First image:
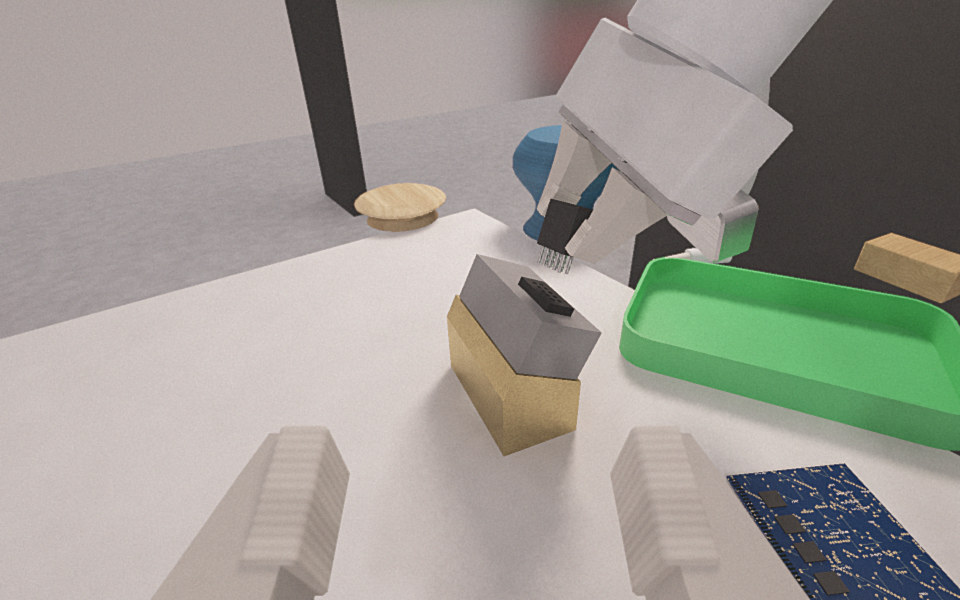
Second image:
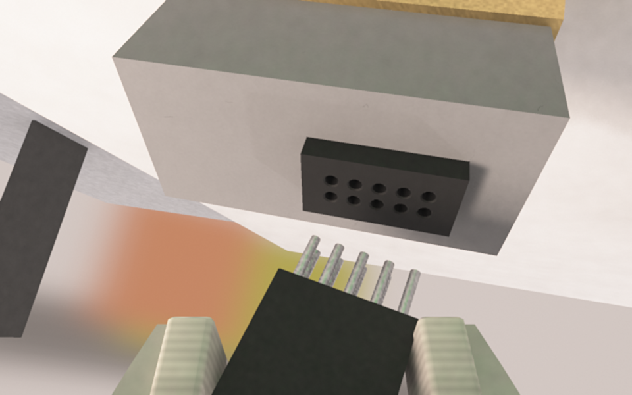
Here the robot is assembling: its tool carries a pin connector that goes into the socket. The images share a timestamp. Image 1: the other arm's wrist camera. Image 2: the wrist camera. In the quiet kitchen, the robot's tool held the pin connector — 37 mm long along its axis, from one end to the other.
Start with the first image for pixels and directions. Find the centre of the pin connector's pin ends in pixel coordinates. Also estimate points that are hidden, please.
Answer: (552, 268)
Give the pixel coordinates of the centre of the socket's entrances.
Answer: (547, 291)
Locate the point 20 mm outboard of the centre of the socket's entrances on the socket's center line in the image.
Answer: (562, 260)
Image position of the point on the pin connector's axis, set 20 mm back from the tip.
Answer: (562, 233)
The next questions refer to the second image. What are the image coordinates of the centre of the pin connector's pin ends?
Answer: (363, 261)
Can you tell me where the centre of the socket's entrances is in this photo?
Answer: (377, 197)
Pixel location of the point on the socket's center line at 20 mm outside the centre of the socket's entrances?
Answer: (362, 277)
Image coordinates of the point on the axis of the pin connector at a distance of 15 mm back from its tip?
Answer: (336, 328)
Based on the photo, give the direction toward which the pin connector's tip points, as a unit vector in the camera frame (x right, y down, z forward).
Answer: [0.38, -0.72, 0.57]
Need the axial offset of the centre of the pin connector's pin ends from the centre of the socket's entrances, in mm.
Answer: 14
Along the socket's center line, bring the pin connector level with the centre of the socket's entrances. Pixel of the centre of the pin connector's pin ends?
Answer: (373, 208)
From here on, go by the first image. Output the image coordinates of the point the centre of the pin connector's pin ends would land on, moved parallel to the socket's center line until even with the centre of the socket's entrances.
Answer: (541, 290)
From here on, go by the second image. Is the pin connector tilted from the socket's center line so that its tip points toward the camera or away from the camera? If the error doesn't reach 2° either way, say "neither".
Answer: Toward
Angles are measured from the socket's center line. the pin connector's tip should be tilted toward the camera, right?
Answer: no
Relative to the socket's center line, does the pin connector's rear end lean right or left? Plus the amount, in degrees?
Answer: 9.5° left
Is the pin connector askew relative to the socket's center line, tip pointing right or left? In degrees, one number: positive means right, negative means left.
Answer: 9.5
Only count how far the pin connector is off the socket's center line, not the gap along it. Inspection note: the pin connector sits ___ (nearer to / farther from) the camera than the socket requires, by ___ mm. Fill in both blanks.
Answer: Farther from, 4 mm
